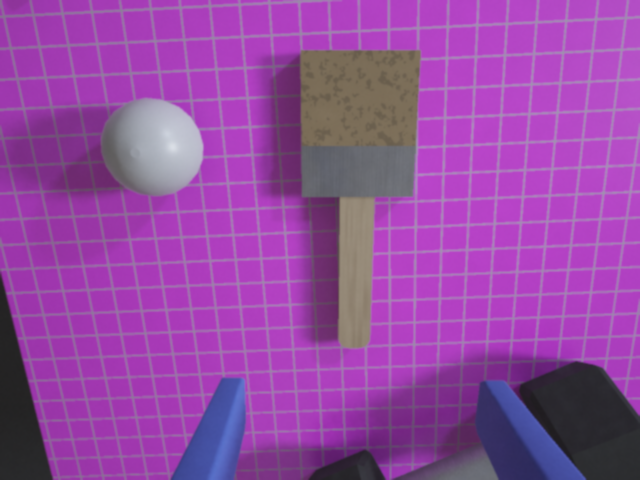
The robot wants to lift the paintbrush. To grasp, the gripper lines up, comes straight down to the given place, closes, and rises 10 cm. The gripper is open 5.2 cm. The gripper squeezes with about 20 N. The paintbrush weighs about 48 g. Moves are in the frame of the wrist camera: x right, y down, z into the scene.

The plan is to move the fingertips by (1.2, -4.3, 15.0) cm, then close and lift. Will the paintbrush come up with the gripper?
Yes

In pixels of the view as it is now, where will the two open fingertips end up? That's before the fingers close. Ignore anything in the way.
(312, 227) and (407, 228)

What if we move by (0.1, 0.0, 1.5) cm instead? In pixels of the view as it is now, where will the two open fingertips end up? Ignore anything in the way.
(257, 380) and (459, 382)

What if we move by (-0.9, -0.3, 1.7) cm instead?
(222, 365) and (422, 368)
